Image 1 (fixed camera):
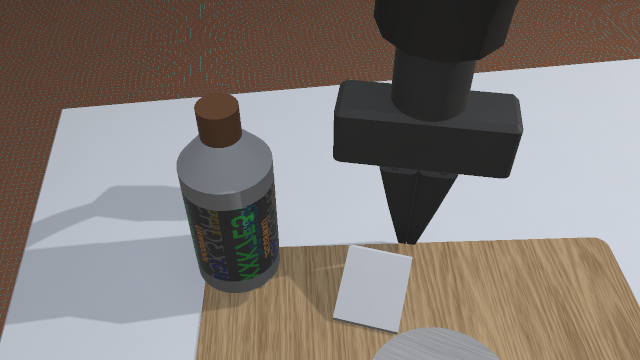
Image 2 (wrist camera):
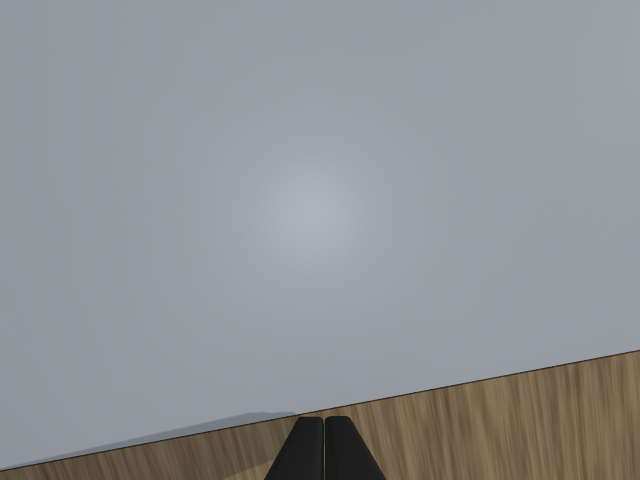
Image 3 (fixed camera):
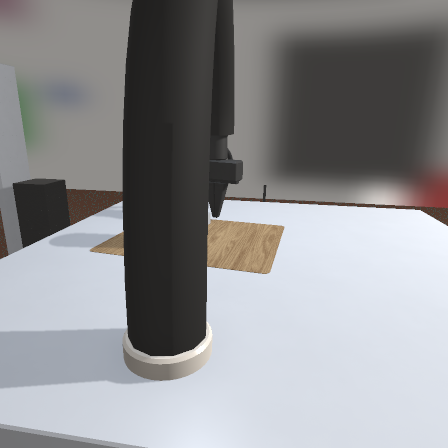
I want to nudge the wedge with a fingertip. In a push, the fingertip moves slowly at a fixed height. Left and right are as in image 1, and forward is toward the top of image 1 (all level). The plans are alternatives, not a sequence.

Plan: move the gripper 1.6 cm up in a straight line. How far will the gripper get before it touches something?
All the way

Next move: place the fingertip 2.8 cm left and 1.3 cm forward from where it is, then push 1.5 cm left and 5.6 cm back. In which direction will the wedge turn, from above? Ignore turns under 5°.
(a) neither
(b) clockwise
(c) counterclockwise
c

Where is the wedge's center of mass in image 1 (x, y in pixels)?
(374, 283)

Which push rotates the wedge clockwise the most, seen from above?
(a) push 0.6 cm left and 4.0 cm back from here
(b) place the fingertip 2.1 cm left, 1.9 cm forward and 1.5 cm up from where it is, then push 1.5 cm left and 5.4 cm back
(a)

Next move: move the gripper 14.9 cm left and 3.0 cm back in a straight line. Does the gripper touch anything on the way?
Yes

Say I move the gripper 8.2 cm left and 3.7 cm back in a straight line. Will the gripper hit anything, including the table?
Yes

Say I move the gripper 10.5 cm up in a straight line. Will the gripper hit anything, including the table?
No

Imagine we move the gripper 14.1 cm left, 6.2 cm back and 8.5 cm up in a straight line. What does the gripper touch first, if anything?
The bottle
